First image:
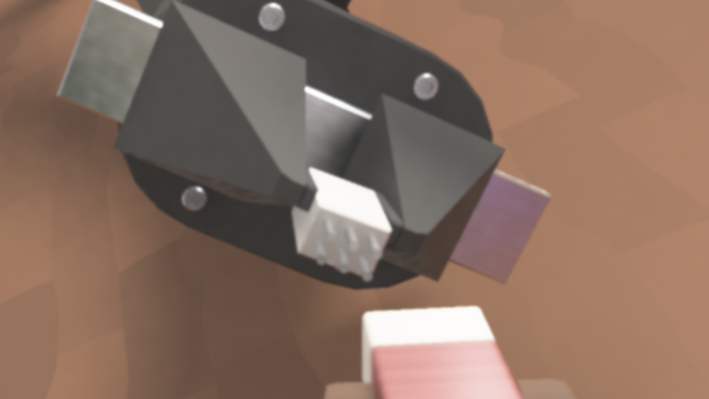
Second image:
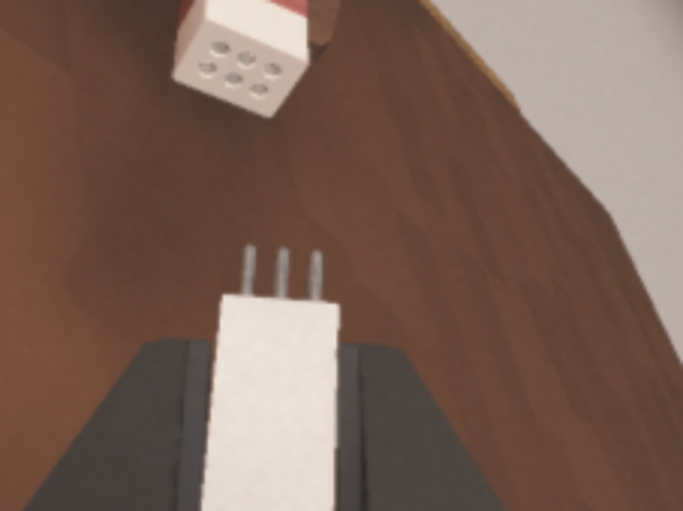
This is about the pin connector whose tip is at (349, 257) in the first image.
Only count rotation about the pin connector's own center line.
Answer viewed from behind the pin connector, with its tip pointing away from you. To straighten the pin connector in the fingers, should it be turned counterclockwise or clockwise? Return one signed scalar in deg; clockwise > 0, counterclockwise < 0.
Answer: -2.9
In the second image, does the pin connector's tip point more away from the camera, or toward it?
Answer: away
